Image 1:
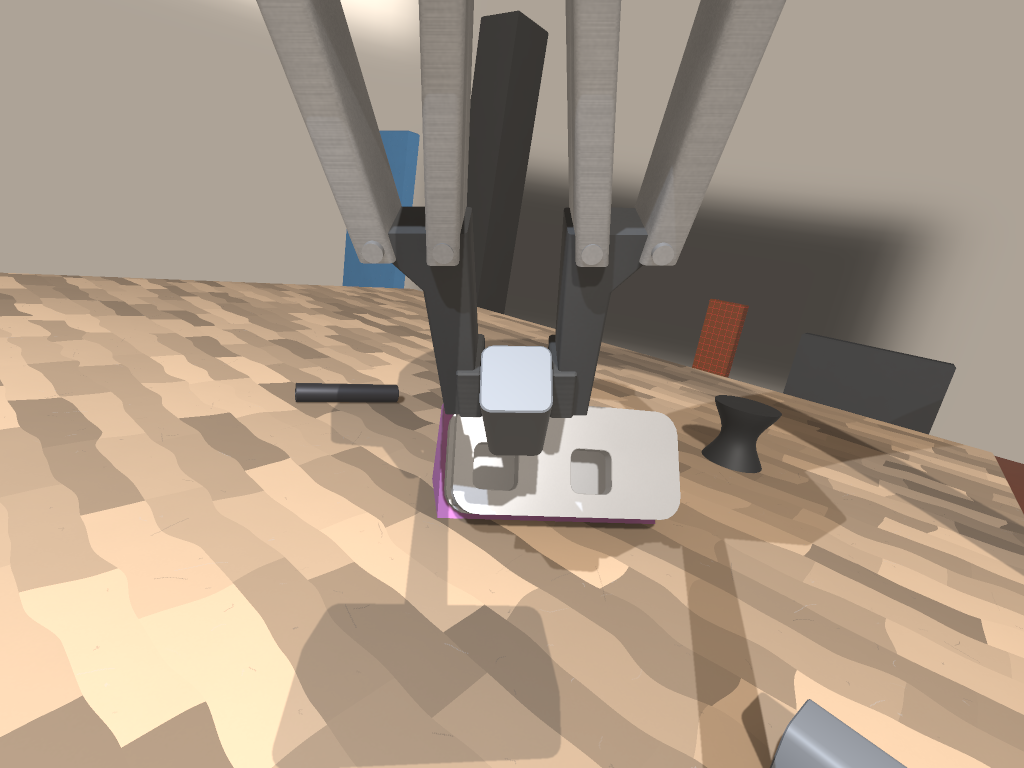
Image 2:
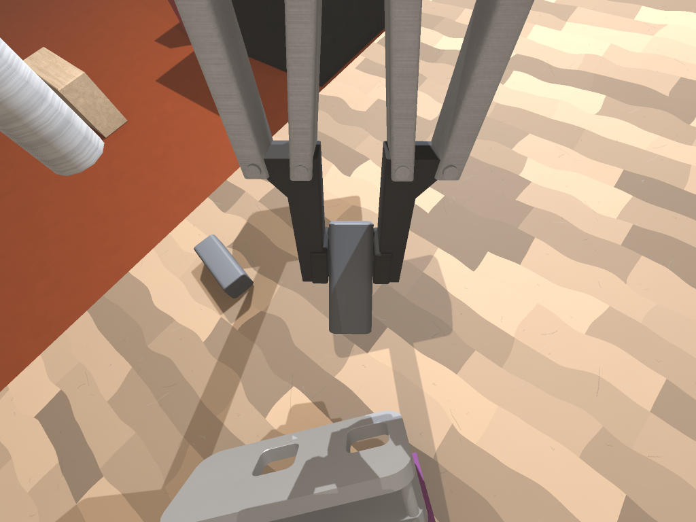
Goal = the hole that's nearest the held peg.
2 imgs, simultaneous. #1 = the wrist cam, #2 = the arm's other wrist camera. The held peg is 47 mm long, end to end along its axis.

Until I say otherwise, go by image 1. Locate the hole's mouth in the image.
(496, 466)
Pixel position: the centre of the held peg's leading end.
(515, 429)
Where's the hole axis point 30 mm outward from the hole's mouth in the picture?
(514, 460)
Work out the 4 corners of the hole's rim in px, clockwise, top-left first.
(474, 441), (519, 444), (517, 490), (472, 488)
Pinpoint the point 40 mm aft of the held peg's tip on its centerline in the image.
(516, 386)
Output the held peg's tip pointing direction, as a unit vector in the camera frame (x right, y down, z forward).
[0.00, 0.36, 0.93]
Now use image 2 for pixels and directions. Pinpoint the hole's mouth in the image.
(366, 436)
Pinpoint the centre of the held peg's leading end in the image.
(350, 326)
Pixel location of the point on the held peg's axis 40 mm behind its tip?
(351, 237)
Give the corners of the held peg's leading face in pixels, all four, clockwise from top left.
(332, 319), (368, 320), (370, 334), (329, 333)
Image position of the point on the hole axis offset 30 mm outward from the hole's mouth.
(350, 376)
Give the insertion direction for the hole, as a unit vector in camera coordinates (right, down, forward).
[0.26, 0.96, 0.04]
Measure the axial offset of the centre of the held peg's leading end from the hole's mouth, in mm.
55 mm
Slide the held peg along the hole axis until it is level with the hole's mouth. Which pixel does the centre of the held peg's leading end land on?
(381, 442)
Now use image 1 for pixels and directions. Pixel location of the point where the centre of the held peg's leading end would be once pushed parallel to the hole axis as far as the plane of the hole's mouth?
(482, 447)
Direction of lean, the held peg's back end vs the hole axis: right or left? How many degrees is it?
left, 15°
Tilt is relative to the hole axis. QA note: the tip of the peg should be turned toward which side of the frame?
Left
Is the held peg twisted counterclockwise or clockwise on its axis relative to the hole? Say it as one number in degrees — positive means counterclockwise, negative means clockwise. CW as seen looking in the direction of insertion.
0
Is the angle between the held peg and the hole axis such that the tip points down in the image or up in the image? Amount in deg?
down, 8°
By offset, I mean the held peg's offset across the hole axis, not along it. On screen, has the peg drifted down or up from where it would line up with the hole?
Up
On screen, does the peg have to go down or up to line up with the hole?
Down
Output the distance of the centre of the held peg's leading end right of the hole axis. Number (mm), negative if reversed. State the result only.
-6
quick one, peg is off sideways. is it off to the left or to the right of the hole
to the left
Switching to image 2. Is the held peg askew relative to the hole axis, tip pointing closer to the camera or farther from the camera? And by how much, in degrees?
farther, 9°
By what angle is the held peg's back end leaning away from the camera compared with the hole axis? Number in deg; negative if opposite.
-9
